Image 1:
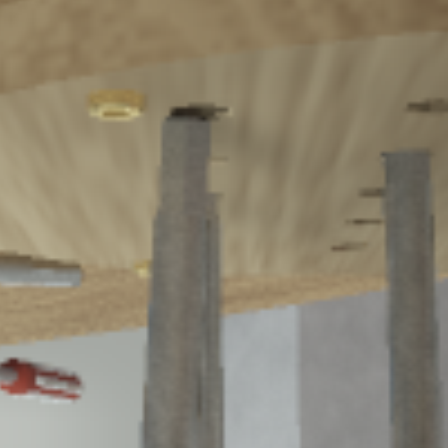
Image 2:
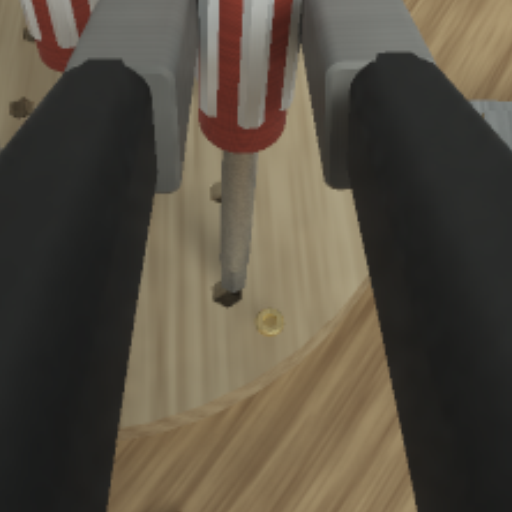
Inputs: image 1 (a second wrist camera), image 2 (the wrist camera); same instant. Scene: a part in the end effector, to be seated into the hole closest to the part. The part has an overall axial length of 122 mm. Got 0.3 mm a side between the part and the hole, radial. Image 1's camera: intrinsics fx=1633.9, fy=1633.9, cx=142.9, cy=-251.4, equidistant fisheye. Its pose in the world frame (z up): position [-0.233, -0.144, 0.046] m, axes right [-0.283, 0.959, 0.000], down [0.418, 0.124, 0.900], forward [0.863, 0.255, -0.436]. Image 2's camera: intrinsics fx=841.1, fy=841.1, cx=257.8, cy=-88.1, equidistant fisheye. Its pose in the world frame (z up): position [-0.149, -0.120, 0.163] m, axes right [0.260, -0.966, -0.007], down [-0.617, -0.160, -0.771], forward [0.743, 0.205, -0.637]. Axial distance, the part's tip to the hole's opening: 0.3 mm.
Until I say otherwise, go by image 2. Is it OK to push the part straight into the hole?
No. Tilt the part's back end 3° to the left, pivoting on its tip. Shift the part 1.4 mm to the left and 2.3 mm nearer to the camera. Then push it straight in.
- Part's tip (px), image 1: [186, 120]
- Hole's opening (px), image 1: [199, 112]
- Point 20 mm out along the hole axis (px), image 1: [201, 313]
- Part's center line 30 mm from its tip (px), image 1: [171, 419]
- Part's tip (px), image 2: [233, 281]
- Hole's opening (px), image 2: [226, 292]
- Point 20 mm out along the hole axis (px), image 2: [222, 246]
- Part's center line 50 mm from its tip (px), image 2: [241, 138]
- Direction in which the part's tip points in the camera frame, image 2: [-0.05, 0.77, 0.63]
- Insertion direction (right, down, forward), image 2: [0.01, 0.77, 0.64]
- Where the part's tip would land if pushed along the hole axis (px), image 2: [233, 281]
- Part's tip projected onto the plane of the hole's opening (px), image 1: [186, 117]

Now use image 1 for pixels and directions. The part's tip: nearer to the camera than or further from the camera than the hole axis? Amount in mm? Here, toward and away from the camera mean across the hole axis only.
Further, 2.3 mm
